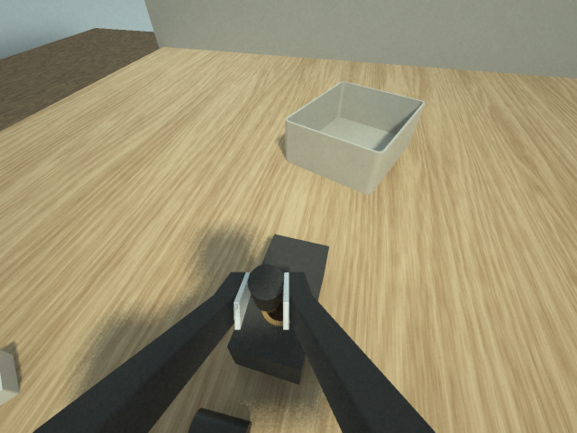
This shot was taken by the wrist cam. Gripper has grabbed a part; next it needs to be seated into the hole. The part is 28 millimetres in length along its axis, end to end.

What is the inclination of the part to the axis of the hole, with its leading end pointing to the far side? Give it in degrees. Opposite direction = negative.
11

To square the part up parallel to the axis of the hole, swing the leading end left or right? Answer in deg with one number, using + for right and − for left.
1

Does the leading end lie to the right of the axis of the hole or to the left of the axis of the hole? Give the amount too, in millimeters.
6.8 mm left

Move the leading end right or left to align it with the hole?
right
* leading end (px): (267, 297)
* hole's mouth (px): (280, 306)
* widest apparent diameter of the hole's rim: 29 px
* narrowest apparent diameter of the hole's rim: 28 px
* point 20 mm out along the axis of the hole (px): (279, 290)
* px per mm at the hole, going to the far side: 1.6
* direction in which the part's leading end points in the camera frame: [-0.04, 0.53, 0.85]
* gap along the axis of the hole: 11.4 mm
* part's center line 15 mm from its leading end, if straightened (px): (266, 284)
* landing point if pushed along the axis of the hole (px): (268, 306)
